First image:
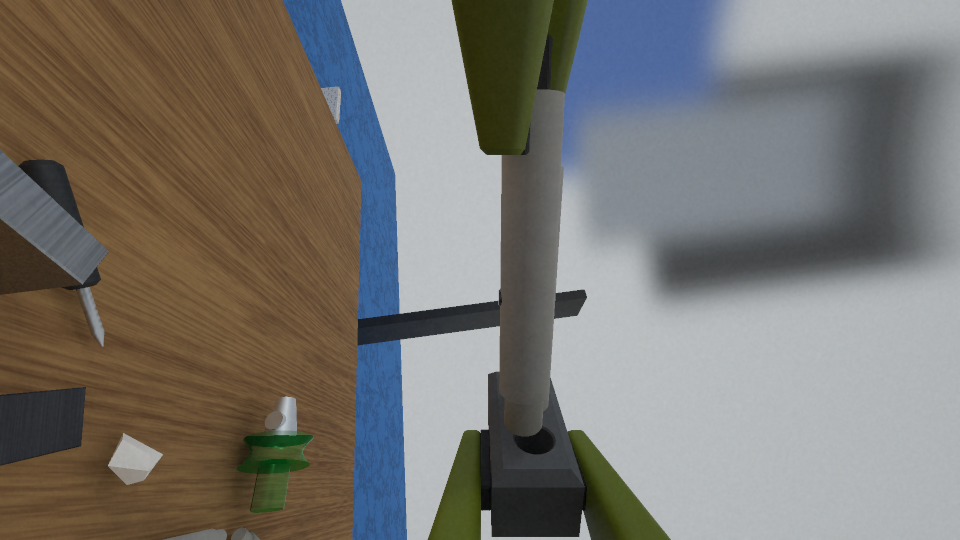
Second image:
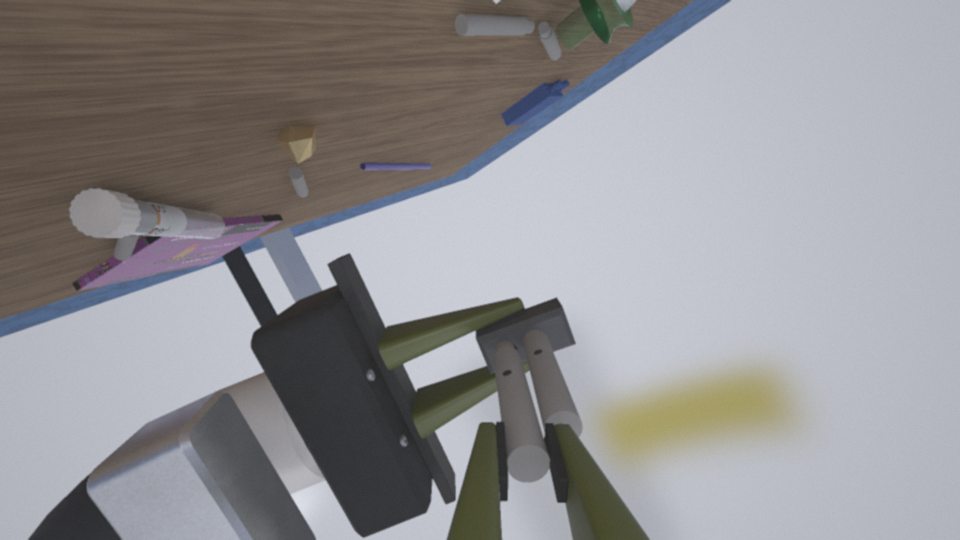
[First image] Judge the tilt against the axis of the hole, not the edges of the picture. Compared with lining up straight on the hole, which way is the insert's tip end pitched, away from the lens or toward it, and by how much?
Toward the lens, 2°
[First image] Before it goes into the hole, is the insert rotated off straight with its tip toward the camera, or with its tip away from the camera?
It's rotated with its tip toward the camera.
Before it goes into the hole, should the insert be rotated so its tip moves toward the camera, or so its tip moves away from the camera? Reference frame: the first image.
It should be rotated so its tip moves away from the camera.
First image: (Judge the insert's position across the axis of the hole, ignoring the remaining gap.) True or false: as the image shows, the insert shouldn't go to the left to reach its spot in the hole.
True
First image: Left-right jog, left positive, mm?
-3 mm
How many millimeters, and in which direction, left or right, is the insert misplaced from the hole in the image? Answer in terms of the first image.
3 mm, left
